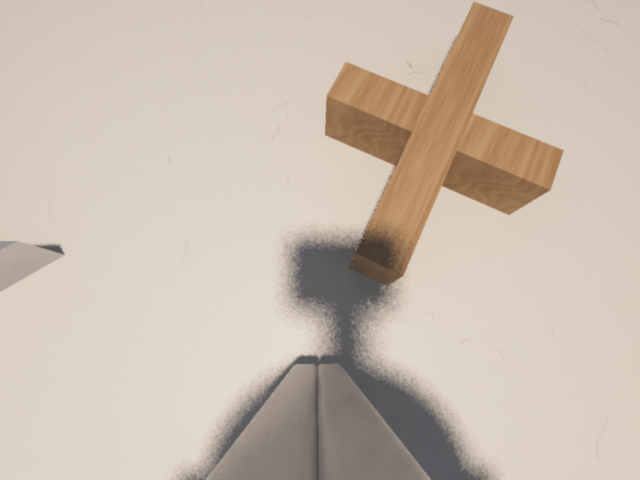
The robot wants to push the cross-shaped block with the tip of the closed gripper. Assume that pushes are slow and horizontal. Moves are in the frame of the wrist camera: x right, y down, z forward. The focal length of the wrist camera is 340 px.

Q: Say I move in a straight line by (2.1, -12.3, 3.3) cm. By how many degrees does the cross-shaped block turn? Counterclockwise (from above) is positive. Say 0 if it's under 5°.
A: -45

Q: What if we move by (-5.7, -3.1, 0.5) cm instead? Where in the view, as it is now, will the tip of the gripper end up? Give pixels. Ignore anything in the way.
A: (166, 297)

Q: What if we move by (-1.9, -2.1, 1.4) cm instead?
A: (271, 319)
